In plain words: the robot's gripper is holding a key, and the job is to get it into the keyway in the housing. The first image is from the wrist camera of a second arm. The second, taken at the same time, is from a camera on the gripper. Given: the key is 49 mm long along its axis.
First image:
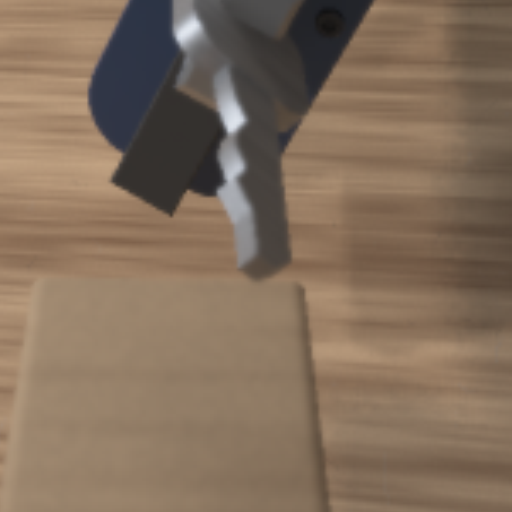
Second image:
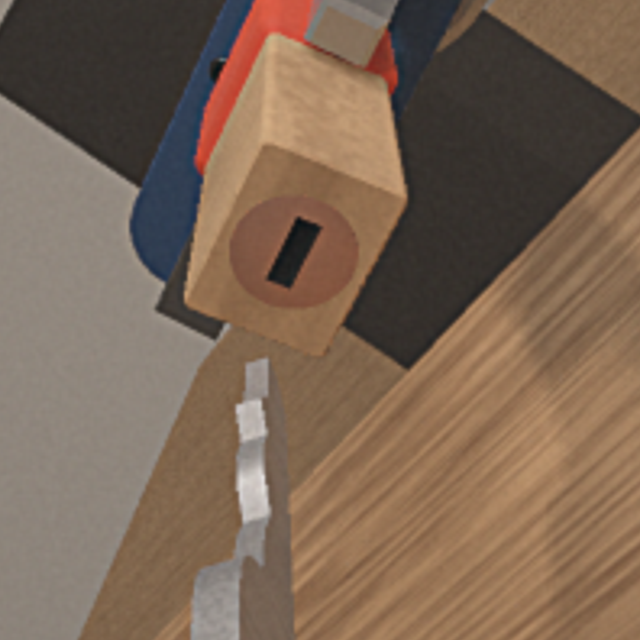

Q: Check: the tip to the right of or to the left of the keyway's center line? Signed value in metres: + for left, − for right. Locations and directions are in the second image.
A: 0.0030

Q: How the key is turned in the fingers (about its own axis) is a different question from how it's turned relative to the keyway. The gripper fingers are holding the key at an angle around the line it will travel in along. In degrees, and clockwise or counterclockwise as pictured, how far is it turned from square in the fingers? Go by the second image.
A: 21 degrees, counterclockwise

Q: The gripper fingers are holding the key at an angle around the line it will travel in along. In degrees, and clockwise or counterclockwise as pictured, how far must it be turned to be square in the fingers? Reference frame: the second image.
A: 21 degrees, clockwise

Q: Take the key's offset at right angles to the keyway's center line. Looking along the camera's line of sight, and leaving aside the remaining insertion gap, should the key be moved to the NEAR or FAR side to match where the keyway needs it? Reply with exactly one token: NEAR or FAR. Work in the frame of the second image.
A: NEAR

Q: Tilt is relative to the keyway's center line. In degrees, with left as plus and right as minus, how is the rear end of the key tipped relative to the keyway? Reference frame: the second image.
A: -2°

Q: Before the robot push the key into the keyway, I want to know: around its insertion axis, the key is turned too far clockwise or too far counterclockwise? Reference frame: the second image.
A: Too far counterclockwise

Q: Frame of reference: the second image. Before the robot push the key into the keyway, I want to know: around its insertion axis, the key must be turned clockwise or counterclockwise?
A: Clockwise
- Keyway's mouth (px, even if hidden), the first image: (167,351)
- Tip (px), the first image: (255,268)
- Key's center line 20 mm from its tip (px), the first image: (246,136)
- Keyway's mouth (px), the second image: (293,253)
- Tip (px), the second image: (260,369)
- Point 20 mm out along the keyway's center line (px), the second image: (292,376)
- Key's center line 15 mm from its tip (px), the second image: (262,484)
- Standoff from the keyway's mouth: 0.0096 m
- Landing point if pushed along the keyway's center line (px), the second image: (263,312)
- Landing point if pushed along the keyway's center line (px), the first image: (261,353)
